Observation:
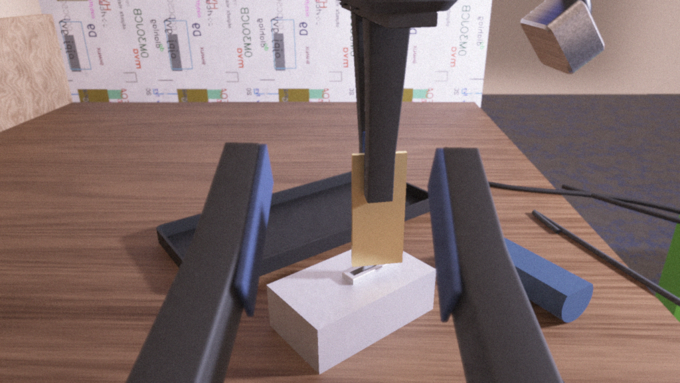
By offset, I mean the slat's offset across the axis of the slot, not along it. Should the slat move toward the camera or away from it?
away
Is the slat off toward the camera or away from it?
toward
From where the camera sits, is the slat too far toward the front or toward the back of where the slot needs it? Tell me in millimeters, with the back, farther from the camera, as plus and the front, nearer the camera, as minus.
-5.7 mm
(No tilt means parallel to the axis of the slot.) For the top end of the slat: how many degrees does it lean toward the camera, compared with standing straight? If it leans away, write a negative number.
-2°
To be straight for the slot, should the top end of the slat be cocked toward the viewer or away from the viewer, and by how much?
Toward the viewer, 2°
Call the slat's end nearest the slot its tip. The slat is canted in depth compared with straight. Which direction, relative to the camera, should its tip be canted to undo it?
Away from the camera
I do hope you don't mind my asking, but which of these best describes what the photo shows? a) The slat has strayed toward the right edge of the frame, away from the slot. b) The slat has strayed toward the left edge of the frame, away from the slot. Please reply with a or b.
a
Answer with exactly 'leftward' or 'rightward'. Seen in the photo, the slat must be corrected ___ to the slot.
leftward
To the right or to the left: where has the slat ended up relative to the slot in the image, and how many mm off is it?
To the right, 3.6 mm
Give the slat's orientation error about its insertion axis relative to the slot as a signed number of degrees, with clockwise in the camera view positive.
29°
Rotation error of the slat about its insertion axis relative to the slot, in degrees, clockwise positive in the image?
+29
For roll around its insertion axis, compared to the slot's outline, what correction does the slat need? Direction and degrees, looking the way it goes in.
Counterclockwise 29°
